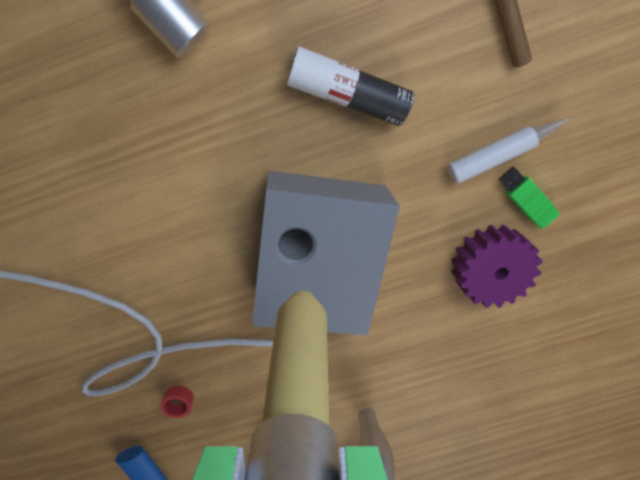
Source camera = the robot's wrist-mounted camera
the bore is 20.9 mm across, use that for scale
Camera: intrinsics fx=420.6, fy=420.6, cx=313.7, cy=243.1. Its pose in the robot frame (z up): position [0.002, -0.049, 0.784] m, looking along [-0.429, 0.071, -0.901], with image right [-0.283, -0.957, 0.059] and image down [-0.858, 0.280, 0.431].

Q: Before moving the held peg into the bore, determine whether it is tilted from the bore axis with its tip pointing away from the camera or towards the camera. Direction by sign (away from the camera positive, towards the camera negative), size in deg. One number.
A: -3
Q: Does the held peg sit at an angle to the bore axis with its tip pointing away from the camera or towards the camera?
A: towards
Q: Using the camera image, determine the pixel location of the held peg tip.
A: (302, 299)
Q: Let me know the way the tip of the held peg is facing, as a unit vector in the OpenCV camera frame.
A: [0.01, -0.48, 0.88]
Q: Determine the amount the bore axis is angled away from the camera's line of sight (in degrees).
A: 26 deg
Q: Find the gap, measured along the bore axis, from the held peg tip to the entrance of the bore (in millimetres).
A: 69.8 mm
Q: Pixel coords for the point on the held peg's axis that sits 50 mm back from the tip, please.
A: (297, 389)
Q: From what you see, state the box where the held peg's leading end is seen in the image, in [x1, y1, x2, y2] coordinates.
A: [291, 290, 314, 309]
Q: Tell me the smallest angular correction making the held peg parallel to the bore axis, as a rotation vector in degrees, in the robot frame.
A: [5, 2, 0]
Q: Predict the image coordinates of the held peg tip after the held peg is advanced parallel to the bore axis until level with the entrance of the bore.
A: (298, 234)
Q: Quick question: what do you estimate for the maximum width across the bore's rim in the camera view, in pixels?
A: 35 px
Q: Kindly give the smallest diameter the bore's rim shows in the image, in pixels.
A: 31 px
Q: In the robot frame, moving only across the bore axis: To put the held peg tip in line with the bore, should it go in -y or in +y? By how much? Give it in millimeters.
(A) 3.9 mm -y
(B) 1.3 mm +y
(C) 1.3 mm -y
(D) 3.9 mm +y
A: D
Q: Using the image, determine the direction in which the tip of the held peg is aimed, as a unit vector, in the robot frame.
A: [0.03, -0.08, -1.00]
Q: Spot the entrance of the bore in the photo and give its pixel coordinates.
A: (295, 246)
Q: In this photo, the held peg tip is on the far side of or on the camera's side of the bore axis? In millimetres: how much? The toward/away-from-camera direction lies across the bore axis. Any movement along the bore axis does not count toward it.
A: camera's side, 7.7 mm
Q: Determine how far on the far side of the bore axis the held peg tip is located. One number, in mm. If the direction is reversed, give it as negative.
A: -7.7
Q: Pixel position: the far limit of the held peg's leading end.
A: (303, 309)
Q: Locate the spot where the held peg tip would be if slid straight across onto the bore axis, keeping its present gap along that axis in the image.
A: (298, 314)
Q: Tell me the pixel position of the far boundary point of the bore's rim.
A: (296, 261)
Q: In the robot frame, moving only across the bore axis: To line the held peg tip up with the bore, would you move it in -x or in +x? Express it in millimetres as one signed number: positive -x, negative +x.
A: 6.9
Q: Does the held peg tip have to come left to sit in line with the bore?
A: yes
